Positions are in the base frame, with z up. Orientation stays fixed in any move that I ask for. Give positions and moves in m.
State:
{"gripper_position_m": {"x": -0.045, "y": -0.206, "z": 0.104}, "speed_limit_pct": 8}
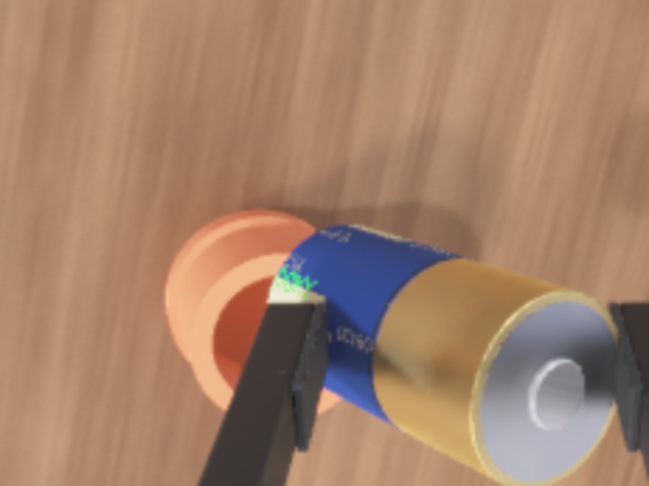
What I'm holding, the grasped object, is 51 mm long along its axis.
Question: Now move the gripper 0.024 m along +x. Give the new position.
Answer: {"x": -0.021, "y": -0.206, "z": 0.104}
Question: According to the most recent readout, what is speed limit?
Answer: 8%
